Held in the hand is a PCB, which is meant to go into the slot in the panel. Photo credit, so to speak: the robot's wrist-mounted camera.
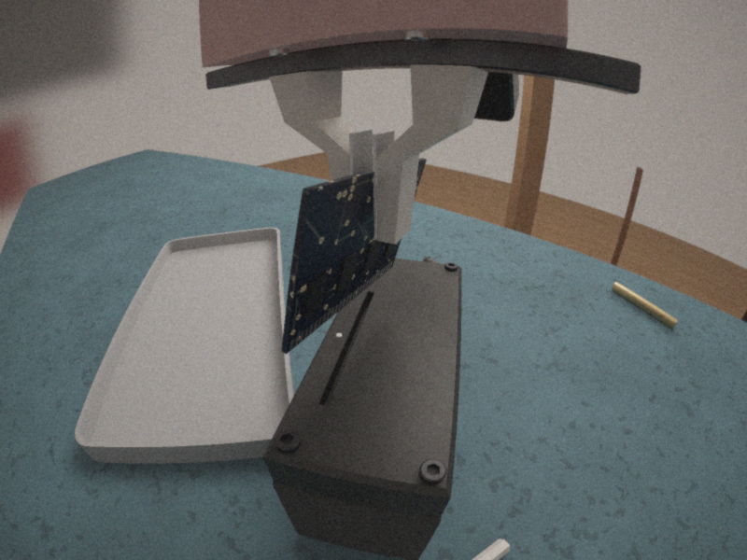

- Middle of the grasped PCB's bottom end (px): (347, 301)
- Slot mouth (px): (351, 337)
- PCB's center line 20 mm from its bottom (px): (361, 246)
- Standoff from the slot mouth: 17.8 mm
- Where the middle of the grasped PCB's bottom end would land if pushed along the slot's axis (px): (348, 344)
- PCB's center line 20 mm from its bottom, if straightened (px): (346, 242)

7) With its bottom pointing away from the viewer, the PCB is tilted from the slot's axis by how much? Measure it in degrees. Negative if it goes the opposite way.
+4

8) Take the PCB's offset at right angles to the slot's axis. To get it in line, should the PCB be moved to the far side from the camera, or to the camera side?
To the far side from the camera, 3.5 mm.

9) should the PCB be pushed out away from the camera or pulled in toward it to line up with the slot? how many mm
pushed out away from the camera, 3.5 mm

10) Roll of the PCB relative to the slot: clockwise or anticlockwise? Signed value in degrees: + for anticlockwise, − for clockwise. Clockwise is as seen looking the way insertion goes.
-17

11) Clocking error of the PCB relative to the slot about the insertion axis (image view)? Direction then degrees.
CW 17 deg

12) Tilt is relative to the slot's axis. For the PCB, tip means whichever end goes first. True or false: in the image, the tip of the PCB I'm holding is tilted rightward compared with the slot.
False

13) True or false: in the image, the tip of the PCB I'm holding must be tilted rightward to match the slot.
True
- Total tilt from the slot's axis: 13°
